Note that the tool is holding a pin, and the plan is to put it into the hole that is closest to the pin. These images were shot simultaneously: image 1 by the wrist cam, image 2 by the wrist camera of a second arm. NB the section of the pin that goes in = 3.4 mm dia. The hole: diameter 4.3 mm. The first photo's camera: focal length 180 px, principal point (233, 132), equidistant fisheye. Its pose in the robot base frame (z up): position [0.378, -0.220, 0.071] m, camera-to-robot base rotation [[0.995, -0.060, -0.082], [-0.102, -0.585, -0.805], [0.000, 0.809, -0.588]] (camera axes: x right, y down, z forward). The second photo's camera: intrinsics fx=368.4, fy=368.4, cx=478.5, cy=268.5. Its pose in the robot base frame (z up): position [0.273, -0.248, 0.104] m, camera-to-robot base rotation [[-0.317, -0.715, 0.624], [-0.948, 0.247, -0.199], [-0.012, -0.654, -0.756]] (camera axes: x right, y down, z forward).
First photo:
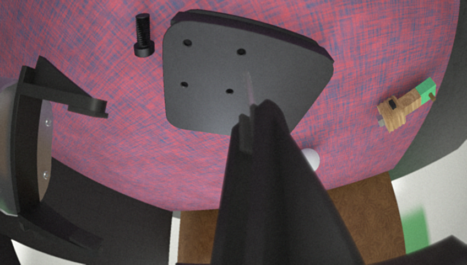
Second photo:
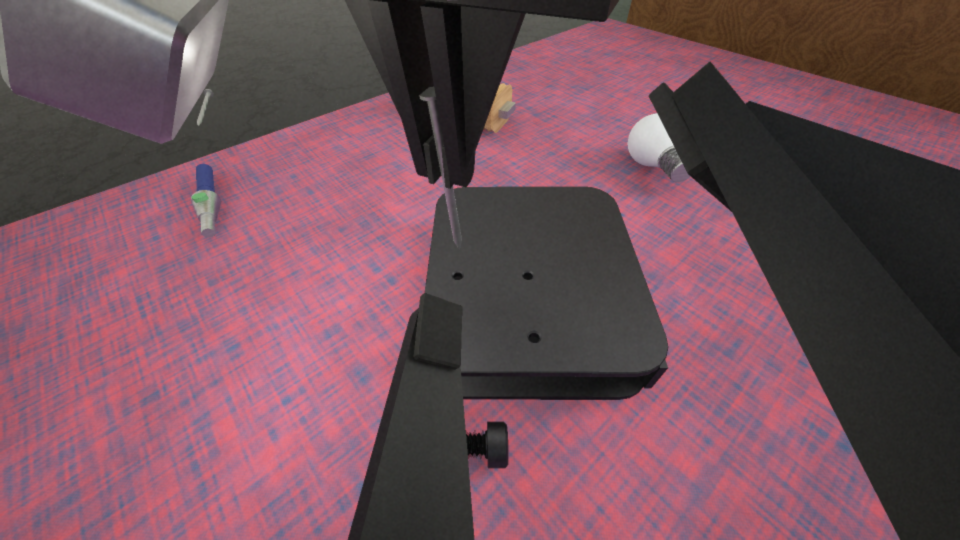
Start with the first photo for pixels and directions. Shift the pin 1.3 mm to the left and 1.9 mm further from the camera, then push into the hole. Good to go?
Not yet. That move goes the wrong way. Tilt the pin's back end 3° to the left and 4° further from the camera, pivoting on its tip. Shift the pin 1.3 mm to the left and 1.9 mm nearer to the camera. Then slide it straight in.
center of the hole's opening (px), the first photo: (241, 52)
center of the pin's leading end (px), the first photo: (245, 69)
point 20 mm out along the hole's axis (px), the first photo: (242, 71)
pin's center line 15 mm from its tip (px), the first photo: (248, 85)
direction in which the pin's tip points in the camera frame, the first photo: [-0.05, -0.77, 0.64]
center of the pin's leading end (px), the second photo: (459, 249)
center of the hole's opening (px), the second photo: (457, 275)
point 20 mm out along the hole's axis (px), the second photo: (455, 243)
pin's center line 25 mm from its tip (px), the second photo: (450, 200)
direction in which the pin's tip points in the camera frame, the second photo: [0.09, 0.68, 0.73]
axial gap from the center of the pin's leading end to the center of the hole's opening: 14.8 mm
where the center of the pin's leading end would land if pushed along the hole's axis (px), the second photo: (461, 272)
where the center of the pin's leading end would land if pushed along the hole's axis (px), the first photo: (243, 55)
